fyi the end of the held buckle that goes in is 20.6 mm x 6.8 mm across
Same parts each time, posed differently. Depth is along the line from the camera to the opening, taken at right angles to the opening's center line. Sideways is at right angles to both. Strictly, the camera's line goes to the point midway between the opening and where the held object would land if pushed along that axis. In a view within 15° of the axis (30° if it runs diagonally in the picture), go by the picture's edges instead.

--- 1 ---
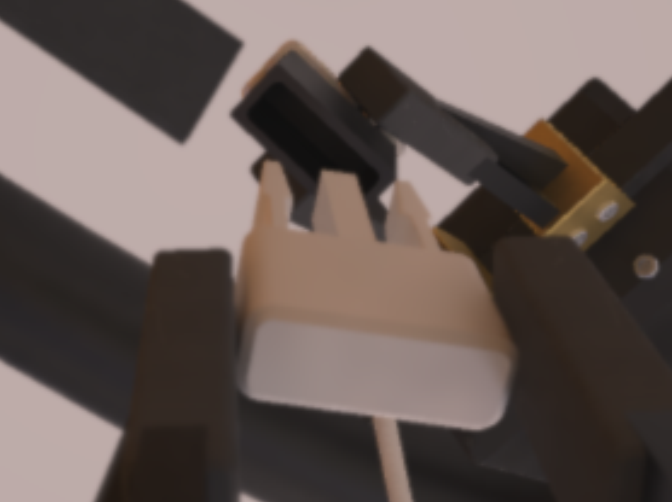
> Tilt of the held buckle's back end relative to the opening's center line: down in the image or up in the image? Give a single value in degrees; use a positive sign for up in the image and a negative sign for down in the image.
-9
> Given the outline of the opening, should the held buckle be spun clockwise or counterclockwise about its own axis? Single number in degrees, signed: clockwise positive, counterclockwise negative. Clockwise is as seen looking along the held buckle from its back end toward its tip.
33
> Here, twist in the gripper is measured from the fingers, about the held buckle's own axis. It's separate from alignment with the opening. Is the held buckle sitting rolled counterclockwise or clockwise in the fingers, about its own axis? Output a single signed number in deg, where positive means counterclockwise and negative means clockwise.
-11

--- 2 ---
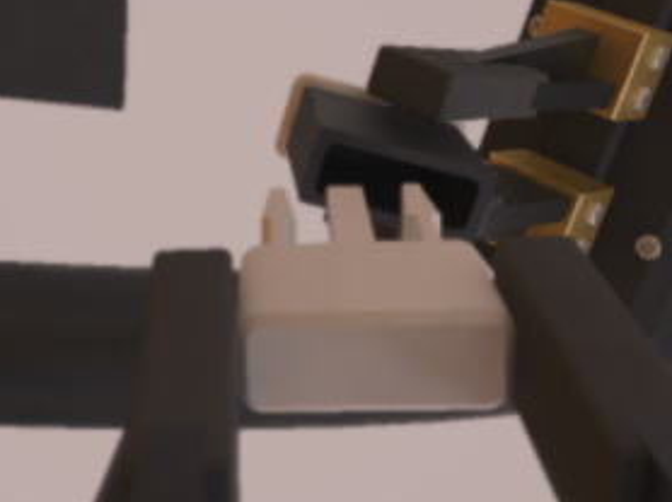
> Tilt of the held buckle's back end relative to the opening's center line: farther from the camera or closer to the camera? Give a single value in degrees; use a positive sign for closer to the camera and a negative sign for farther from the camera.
2
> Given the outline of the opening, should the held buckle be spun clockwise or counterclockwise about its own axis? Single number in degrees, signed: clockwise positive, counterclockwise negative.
18
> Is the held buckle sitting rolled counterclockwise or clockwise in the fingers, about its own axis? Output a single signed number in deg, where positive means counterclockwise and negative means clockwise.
0

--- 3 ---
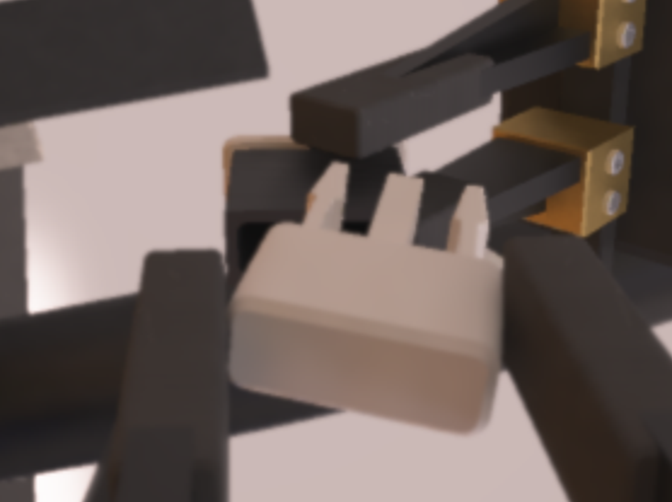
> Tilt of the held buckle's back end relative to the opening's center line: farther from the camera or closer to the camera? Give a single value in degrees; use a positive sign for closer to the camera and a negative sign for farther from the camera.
2
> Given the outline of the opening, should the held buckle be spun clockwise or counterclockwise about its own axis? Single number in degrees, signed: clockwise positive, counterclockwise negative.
-7
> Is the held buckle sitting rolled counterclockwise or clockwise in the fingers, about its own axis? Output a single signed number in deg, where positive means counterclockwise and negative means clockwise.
-7

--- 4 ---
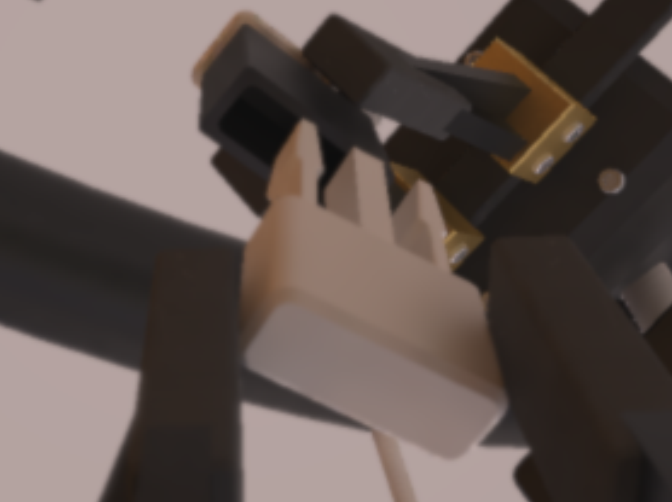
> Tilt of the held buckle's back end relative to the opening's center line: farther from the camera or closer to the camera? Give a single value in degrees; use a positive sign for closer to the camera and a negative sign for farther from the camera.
-5
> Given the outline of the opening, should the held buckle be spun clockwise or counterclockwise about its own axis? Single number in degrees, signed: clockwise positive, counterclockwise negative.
10
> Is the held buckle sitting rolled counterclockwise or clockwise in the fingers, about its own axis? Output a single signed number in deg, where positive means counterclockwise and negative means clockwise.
-30

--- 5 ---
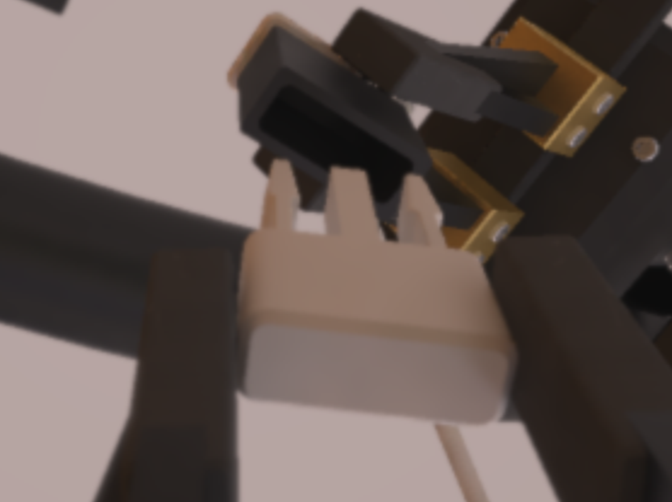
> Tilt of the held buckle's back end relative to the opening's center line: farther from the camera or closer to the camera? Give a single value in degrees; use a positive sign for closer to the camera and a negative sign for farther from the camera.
0
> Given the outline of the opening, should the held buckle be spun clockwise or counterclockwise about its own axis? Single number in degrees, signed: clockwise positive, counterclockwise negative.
27
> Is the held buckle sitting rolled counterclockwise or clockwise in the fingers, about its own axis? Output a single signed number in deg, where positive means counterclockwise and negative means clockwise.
-9

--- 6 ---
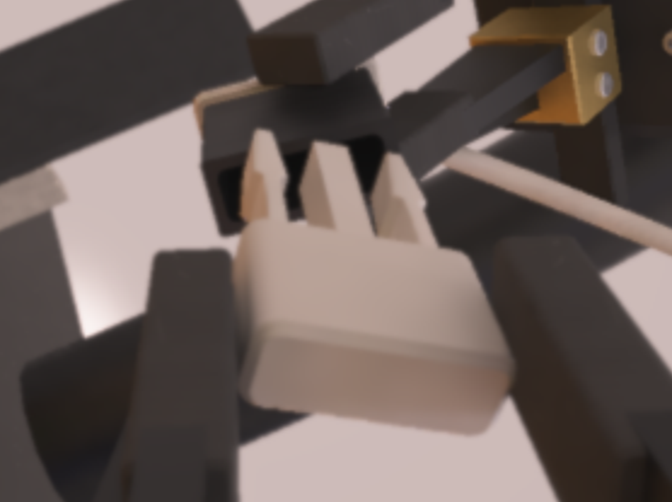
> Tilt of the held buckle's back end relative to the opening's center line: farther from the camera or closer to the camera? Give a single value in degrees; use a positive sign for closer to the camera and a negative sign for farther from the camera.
-8
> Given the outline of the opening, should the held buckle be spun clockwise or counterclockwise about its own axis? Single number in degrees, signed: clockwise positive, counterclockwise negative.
-27
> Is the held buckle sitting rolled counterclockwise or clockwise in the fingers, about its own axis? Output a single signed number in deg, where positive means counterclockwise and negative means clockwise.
-15

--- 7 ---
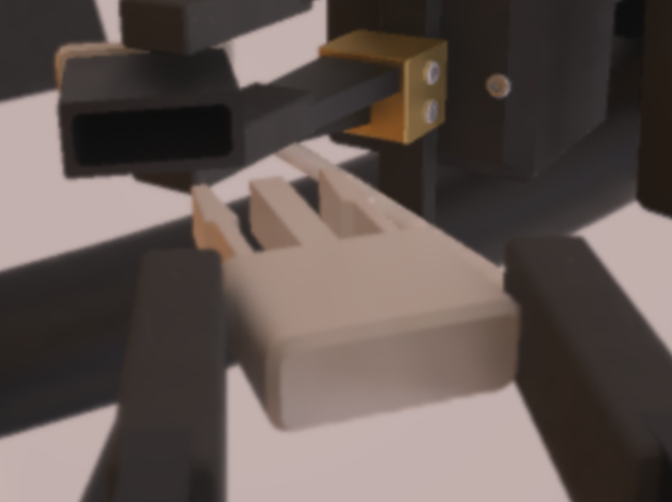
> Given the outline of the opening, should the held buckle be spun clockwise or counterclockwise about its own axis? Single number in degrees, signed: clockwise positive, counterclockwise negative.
0
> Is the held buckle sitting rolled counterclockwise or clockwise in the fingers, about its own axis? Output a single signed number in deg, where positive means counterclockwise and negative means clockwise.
0

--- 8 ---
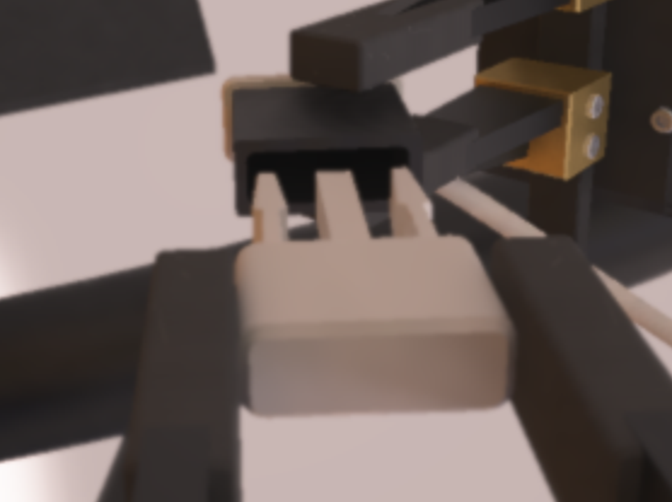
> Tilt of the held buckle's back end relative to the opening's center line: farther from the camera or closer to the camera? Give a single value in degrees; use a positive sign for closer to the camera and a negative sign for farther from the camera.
0
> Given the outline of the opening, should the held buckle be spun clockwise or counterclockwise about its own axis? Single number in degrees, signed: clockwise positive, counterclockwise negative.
0
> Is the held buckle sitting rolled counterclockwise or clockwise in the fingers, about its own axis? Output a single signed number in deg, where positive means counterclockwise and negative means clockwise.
0
